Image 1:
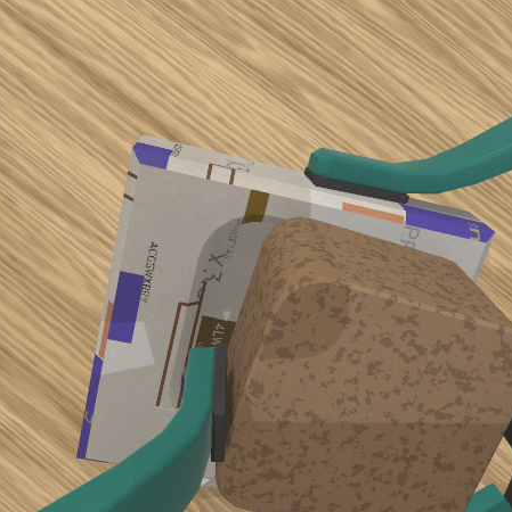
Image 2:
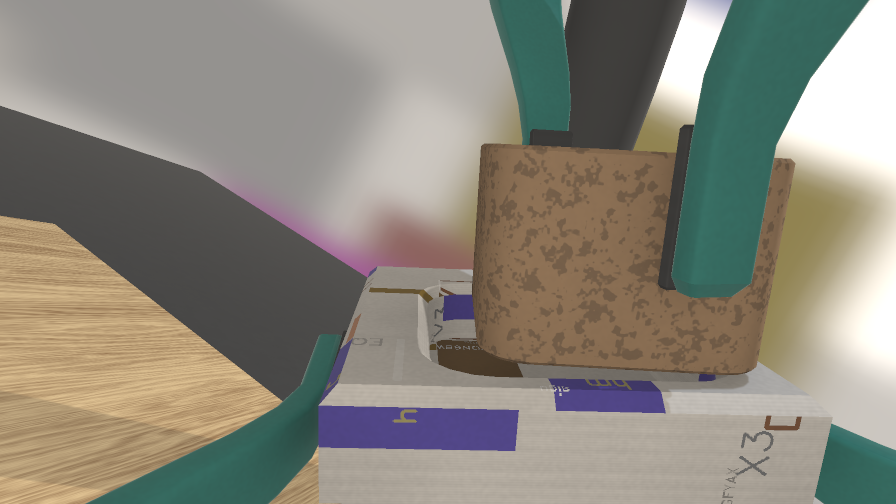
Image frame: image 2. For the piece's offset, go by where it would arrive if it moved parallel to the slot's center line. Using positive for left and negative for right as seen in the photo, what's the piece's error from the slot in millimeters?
-6.6 mm

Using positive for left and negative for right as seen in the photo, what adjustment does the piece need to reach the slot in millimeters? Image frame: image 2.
+6.6 mm

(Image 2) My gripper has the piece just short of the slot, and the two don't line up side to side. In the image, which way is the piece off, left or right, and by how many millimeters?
Right, 6.6 mm

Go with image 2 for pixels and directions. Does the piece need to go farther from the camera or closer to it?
Farther from the camera, by 3.6 mm.

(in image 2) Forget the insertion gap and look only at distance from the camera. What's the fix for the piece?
Move it away from the camera.

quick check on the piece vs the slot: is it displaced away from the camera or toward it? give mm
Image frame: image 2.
toward the camera, 3.6 mm
